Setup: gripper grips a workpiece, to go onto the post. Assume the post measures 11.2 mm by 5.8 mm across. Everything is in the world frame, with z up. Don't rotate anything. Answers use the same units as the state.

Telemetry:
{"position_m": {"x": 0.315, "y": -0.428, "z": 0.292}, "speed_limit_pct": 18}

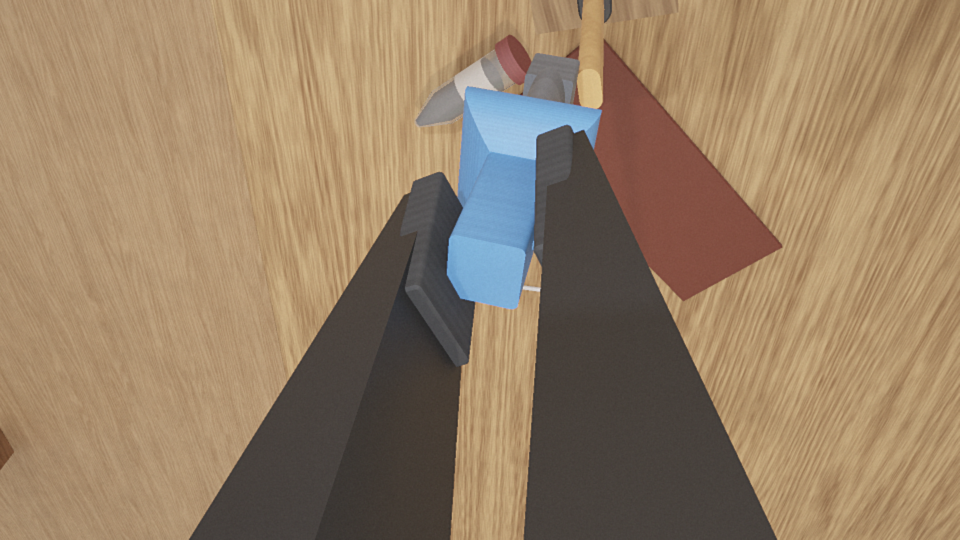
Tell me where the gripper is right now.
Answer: {"x": 0.315, "y": -0.428, "z": 0.292}

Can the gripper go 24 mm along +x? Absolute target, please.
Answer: {"x": 0.339, "y": -0.428, "z": 0.292}
